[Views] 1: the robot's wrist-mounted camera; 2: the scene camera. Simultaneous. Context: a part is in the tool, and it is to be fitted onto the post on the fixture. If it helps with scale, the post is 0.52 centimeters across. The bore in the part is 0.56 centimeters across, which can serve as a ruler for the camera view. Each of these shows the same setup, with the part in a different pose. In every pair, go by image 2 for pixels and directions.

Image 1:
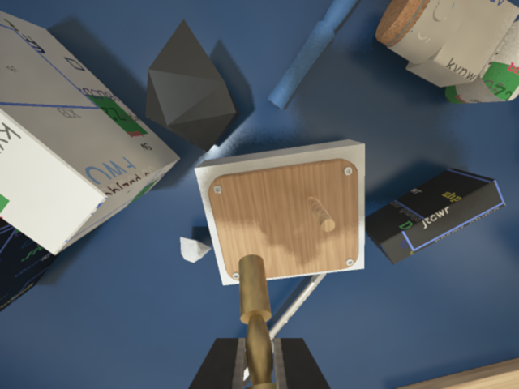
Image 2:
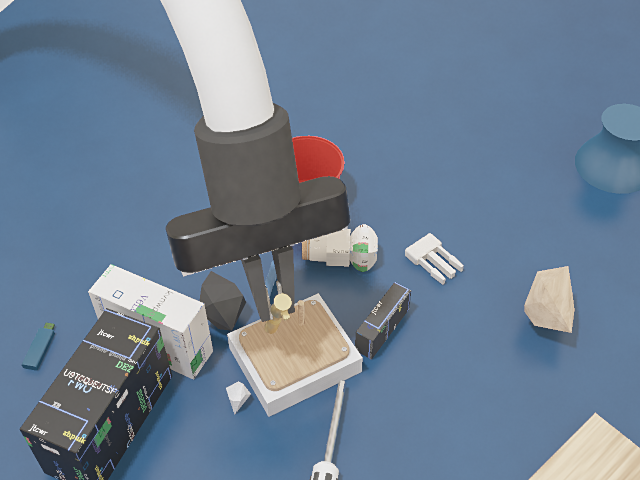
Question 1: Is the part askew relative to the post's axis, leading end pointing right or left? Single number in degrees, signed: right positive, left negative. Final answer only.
-11

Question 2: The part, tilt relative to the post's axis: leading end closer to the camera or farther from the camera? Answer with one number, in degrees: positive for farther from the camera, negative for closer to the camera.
16
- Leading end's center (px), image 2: [270, 327]
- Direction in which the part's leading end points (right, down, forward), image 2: [-0.20, 0.41, 0.89]
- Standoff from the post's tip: 0.002 m

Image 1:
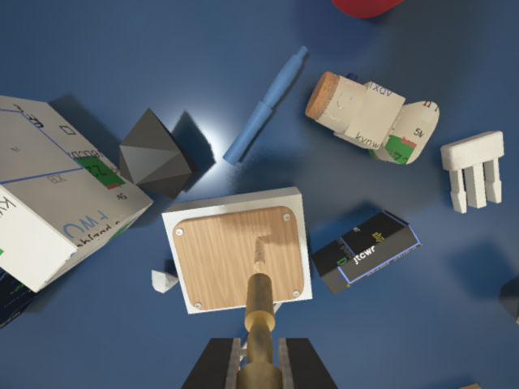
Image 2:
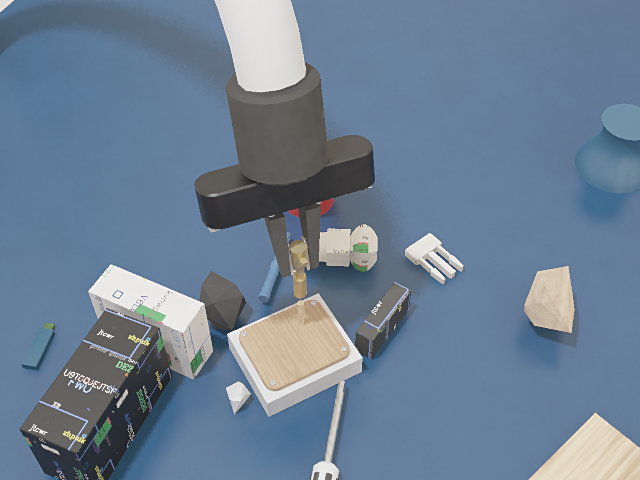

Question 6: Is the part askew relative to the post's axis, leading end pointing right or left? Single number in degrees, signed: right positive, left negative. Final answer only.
0

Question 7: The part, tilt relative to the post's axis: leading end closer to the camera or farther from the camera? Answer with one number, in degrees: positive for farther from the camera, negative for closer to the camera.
0
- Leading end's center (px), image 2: [300, 293]
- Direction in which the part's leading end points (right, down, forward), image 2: [0.01, 0.64, 0.77]
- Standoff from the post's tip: 0.013 m

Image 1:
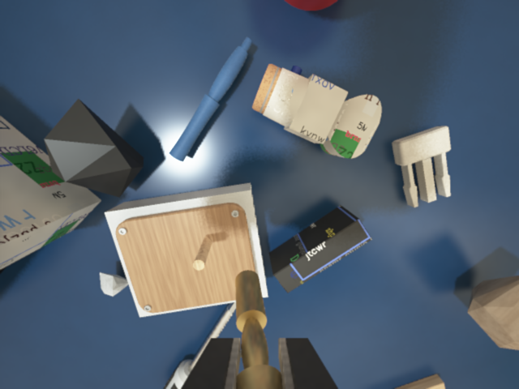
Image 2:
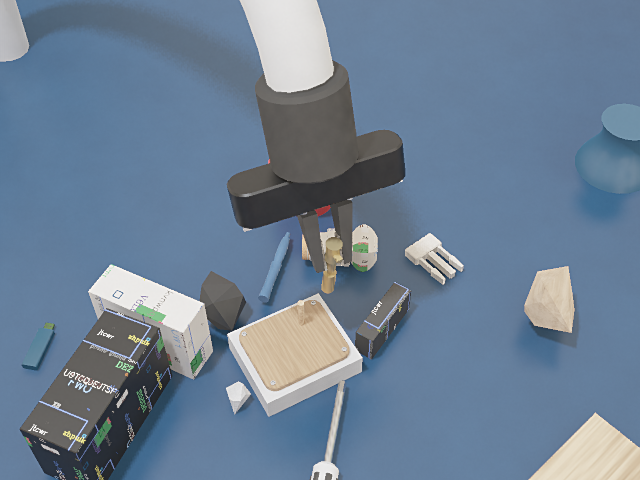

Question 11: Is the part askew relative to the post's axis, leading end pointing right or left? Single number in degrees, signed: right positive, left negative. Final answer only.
-5

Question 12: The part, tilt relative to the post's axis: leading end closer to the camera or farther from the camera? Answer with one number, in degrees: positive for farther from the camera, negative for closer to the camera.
2
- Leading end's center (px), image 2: [327, 288]
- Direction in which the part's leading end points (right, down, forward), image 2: [-0.08, 0.62, 0.78]
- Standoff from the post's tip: 0.010 m

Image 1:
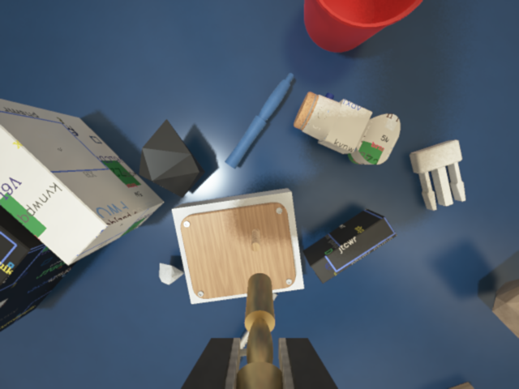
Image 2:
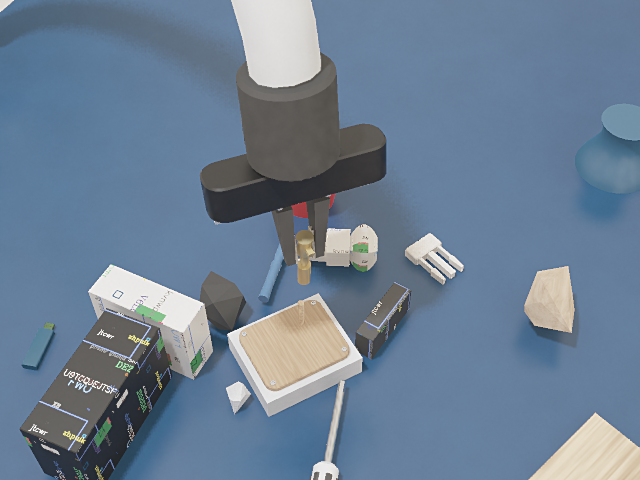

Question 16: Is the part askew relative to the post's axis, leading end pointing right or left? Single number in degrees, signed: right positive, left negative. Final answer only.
-2

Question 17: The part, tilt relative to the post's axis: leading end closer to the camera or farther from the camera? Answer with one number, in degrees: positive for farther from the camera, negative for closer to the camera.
6
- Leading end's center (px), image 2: [303, 279]
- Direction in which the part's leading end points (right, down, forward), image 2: [-0.03, 0.56, 0.83]
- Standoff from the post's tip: 0.033 m

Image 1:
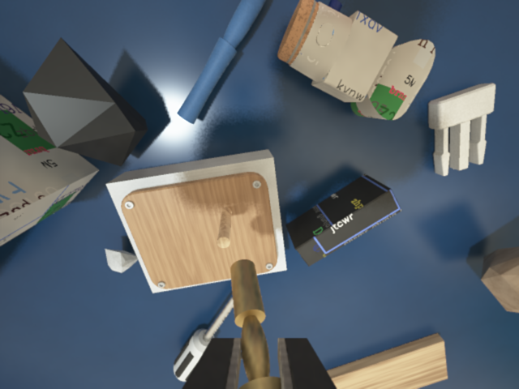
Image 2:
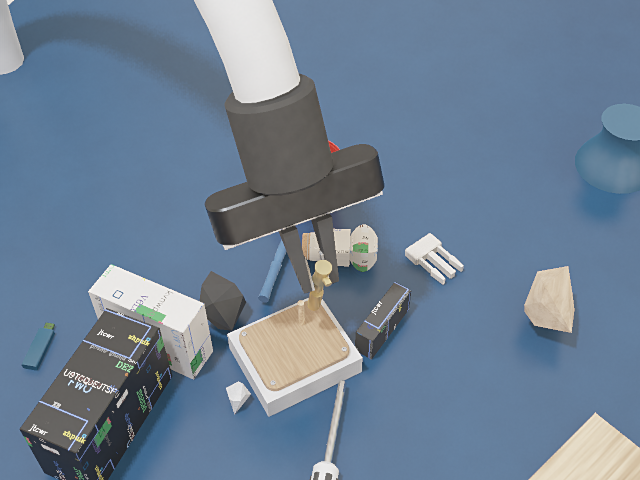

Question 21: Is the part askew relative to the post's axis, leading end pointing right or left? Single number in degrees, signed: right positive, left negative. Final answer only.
-8

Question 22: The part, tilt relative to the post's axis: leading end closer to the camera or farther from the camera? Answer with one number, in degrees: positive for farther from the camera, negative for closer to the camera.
7
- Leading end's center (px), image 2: [313, 305]
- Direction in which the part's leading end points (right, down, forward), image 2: [-0.13, 0.55, 0.83]
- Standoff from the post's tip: 0.005 m
